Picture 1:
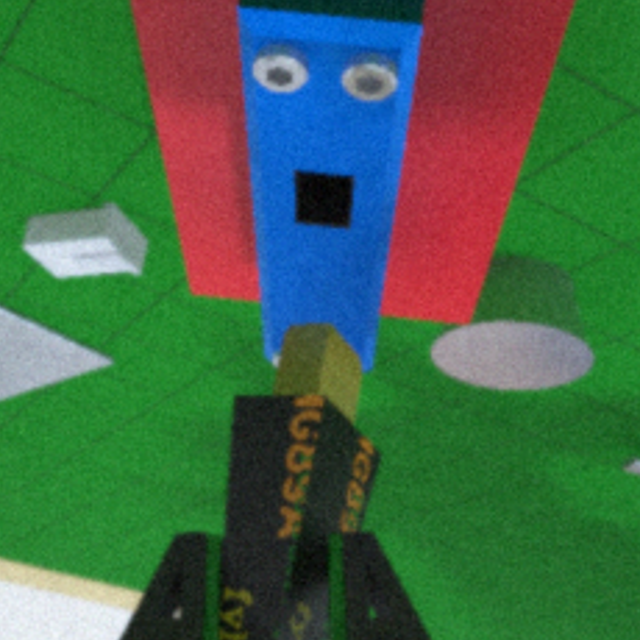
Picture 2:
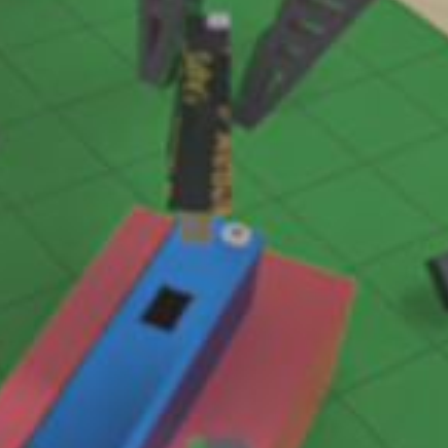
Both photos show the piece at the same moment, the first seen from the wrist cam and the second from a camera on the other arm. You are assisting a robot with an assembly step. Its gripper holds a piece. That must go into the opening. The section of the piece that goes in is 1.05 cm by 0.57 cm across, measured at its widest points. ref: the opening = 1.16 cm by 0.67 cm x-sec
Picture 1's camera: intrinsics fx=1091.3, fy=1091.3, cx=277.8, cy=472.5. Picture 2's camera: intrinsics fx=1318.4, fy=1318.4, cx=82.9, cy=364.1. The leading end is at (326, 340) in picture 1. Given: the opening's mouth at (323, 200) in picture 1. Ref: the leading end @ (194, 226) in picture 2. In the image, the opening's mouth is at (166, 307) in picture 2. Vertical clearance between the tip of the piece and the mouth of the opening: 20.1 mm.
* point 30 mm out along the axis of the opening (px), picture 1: (292, 422)
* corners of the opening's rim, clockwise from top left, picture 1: (296, 171), (352, 177), (348, 227), (297, 222)
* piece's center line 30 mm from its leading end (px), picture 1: (282, 587)
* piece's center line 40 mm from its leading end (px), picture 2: (208, 36)
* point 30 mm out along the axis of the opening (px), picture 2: (181, 186)
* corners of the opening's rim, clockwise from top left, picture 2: (162, 283), (194, 295), (170, 332), (138, 320)
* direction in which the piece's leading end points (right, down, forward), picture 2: [0.00, 0.69, 0.72]
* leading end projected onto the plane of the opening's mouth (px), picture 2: (183, 305)
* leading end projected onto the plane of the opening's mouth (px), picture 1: (345, 193)
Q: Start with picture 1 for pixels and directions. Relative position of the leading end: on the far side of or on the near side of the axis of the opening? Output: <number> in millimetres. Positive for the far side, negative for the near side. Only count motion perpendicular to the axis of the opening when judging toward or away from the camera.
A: -2.3
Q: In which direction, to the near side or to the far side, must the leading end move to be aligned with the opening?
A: far side
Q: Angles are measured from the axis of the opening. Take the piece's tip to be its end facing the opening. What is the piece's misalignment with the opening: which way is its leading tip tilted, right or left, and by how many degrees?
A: Right, 2 degrees
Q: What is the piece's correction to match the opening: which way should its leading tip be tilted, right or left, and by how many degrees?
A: Left, 2 degrees
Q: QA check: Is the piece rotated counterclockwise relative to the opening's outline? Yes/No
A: Yes
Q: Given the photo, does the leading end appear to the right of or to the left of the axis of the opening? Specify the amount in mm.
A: right, 2.6 mm
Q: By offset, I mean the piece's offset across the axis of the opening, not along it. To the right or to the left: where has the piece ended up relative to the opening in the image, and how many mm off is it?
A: To the right, 2.6 mm
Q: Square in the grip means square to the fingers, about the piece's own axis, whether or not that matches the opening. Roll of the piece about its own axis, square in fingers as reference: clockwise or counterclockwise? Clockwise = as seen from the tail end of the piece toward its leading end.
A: counterclockwise
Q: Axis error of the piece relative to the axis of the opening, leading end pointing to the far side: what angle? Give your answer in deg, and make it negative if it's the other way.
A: -1
